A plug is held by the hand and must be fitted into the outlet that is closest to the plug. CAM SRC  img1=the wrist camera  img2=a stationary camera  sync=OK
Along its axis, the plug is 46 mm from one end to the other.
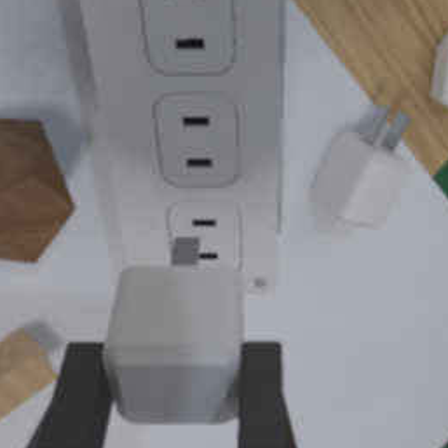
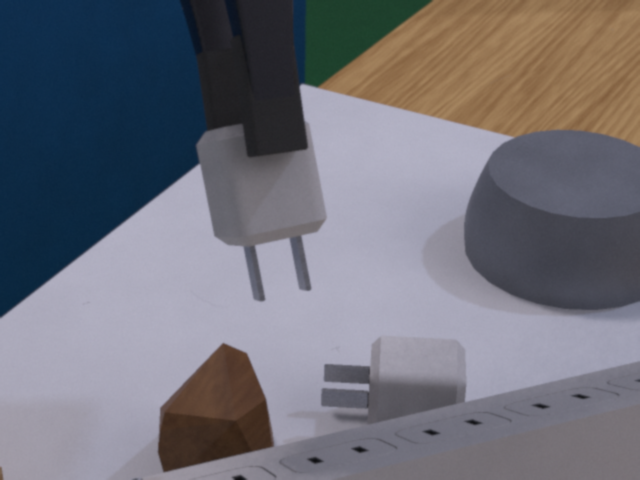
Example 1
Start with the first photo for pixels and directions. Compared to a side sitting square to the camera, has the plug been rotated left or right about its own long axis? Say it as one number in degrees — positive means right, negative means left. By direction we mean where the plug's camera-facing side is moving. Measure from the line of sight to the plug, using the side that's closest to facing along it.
-10.0
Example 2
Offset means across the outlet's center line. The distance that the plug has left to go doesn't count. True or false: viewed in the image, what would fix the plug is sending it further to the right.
False
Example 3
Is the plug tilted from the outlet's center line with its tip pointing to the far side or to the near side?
Near side
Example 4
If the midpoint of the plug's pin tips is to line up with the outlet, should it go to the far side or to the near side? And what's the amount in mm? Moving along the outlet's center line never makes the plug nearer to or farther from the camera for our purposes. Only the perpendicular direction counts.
Near side, 7.7 mm
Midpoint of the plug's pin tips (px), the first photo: (189, 258)
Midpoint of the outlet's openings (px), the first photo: (197, 142)
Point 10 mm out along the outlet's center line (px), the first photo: (195, 160)
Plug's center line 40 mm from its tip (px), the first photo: (176, 376)
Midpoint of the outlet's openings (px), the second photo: (337, 454)
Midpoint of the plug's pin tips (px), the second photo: (282, 295)
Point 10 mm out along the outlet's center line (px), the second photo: (331, 418)
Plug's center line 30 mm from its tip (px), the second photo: (260, 182)
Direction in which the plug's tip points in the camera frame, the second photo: [0.19, 0.98, 0.08]
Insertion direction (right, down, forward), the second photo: [0.16, 0.98, 0.08]
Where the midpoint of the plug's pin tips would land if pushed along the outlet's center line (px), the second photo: (310, 461)
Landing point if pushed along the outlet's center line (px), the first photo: (200, 167)
